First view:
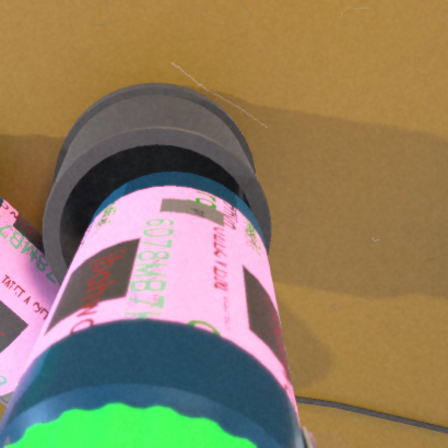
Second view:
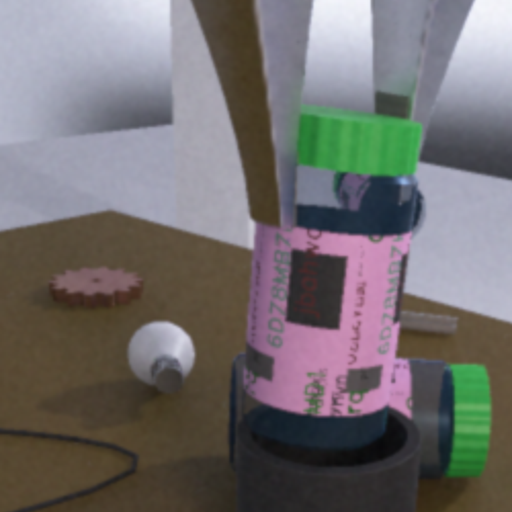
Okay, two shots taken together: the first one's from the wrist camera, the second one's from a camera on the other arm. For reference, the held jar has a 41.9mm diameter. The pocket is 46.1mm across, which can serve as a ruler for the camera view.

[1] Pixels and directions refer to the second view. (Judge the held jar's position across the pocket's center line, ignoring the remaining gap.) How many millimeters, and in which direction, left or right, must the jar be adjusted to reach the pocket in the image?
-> 4.9 mm, right
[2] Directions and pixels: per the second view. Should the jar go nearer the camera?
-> No
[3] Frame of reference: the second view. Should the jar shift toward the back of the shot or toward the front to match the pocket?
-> Toward the back
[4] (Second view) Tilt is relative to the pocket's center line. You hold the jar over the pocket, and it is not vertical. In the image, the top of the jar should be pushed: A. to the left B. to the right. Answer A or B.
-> A
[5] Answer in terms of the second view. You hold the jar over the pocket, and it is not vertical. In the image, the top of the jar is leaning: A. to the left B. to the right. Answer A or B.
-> B
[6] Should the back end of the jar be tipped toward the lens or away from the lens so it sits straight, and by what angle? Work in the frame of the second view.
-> Toward the lens, 4°
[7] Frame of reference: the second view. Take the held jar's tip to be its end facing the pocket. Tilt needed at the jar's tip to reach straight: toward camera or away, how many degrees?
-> Away, 4°
